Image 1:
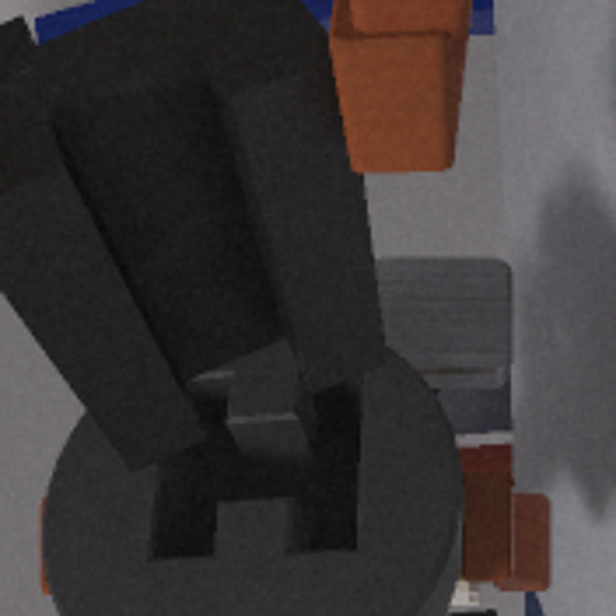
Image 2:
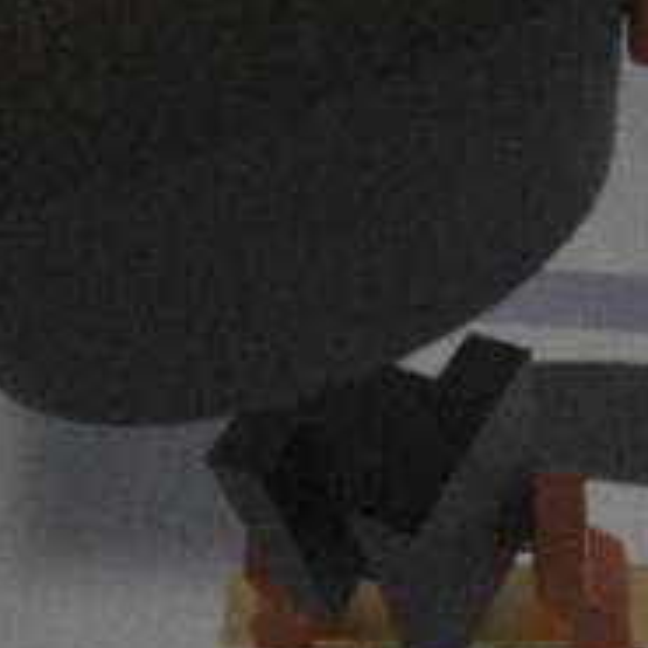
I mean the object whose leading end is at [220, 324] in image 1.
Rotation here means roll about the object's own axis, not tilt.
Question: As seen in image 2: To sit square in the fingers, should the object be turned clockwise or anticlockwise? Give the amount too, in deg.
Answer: 24 degrees anticlockwise
